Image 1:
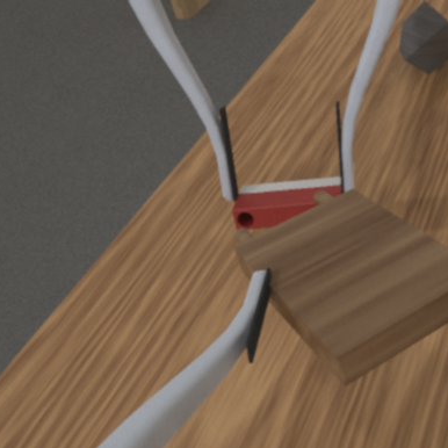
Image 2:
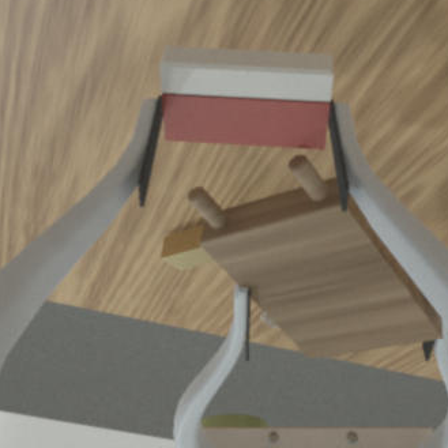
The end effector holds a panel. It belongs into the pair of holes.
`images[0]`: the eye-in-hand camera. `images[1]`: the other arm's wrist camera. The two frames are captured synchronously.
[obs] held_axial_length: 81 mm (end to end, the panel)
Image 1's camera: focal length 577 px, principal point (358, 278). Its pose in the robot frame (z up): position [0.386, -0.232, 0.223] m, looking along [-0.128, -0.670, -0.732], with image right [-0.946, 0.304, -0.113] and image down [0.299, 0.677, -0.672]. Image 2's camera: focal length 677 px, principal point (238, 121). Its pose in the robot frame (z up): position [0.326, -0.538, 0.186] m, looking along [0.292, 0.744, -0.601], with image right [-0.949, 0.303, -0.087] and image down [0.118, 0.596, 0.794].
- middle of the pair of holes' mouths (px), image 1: (287, 215)
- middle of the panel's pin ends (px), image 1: (281, 215)
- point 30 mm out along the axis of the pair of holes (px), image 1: (276, 255)
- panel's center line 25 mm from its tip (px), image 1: (314, 242)
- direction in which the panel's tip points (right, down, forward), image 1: [-0.53, -0.43, 0.73]
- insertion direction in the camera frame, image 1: [0.01, -0.53, 0.84]
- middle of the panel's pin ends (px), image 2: (243, 177)
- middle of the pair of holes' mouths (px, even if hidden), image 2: (245, 135)
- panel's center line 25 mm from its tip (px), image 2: (289, 233)
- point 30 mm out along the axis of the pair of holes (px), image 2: (243, 215)
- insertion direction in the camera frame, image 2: [0.01, -0.79, -0.61]
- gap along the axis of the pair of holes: 10.1 mm
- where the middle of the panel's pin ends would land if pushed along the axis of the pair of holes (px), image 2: (243, 148)
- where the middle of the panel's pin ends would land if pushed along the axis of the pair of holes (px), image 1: (284, 203)
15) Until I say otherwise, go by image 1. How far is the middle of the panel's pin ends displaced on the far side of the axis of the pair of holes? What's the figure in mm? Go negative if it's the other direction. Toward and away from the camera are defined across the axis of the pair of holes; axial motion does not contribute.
-4.8
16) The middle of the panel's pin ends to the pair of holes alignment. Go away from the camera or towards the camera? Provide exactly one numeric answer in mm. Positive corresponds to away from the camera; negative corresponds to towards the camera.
4.8
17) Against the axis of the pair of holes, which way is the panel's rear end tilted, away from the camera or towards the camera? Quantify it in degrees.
13 deg towards
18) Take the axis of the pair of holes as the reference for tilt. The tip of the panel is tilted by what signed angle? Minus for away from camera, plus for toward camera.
-13°
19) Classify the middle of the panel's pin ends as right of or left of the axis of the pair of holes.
left
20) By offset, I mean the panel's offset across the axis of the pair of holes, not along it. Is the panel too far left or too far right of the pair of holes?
left
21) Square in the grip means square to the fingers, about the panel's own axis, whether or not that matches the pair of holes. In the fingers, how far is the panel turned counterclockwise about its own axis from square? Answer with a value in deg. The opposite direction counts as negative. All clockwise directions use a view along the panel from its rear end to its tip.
12
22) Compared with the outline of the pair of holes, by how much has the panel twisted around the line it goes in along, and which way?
Anticlockwise, 7°.
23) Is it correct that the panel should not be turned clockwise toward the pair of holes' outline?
No
